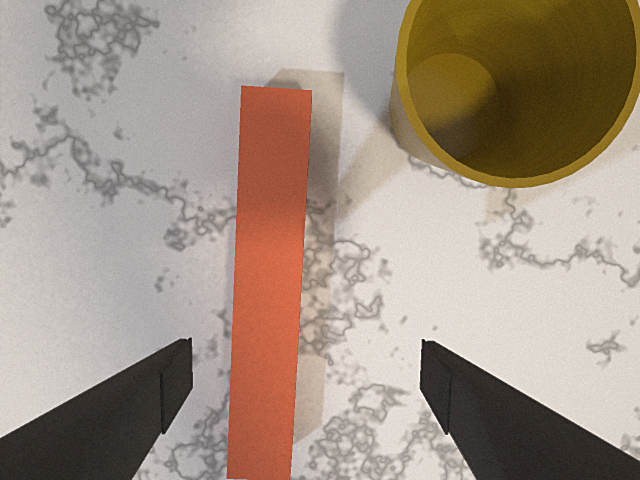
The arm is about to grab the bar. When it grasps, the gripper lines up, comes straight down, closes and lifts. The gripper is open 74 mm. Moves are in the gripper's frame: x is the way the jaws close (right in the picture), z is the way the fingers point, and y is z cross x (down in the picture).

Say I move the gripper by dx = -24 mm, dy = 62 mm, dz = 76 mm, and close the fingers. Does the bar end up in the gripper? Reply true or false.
true
